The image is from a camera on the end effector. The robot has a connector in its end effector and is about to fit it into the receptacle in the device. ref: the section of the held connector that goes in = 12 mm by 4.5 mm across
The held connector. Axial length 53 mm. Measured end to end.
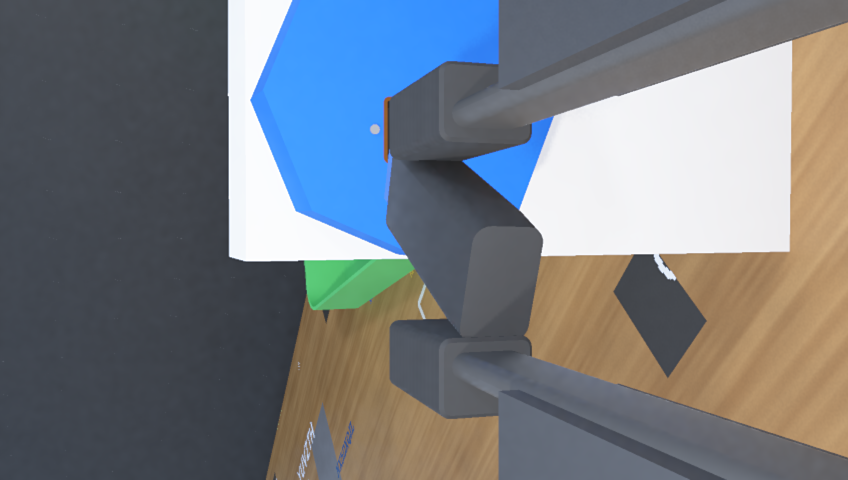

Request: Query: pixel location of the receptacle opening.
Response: (398, 130)
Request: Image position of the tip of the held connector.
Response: (399, 167)
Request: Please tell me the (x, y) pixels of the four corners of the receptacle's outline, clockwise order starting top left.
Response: (387, 100), (408, 101), (408, 160), (387, 159)
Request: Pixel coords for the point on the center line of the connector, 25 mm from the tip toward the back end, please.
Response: (437, 211)
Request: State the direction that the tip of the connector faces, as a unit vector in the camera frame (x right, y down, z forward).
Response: [-0.26, -0.35, 0.90]
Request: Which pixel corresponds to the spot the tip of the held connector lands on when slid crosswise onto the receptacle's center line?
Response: (439, 118)
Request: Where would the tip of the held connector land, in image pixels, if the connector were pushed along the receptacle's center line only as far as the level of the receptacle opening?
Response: (362, 174)
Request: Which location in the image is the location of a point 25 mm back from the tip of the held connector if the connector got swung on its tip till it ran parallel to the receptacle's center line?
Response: (456, 157)
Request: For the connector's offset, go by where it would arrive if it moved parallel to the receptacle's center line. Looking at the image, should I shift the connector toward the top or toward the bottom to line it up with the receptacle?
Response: Shift it toward the top of the image.
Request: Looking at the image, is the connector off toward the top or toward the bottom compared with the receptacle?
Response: It's off toward the bottom of the image.
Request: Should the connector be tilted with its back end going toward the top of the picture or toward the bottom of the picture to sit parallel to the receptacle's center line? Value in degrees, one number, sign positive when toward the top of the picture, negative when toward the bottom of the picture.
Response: 17
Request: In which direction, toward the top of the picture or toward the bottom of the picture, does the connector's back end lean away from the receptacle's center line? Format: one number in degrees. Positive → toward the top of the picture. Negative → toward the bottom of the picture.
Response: -17
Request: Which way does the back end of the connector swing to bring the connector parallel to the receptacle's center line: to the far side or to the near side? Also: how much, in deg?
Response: 11° to the far side
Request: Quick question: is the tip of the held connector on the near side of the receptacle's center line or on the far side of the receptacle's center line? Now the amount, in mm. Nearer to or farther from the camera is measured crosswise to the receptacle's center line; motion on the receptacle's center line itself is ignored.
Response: 9.9 mm to the near side
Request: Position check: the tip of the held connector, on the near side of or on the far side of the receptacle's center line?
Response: near side
